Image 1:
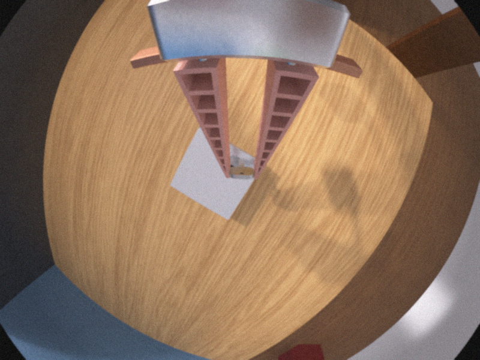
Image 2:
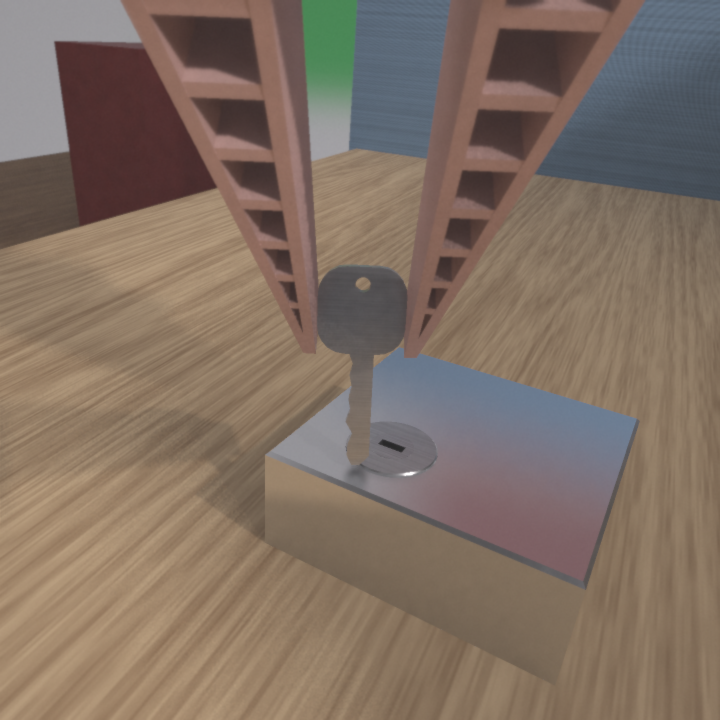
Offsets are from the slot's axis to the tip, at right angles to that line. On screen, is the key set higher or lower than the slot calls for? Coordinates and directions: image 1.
higher
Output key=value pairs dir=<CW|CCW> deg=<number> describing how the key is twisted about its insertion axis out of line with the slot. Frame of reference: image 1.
dir=CCW deg=28
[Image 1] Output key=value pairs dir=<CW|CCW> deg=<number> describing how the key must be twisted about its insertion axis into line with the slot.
dir=CW deg=28
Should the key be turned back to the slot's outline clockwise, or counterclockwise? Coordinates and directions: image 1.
clockwise
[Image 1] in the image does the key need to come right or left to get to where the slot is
left
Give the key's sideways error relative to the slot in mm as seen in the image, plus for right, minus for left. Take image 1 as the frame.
+11 mm
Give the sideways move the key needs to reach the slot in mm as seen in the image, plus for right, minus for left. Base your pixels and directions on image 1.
-11 mm
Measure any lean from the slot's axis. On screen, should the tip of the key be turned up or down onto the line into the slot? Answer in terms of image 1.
down
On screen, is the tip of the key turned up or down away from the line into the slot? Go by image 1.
up
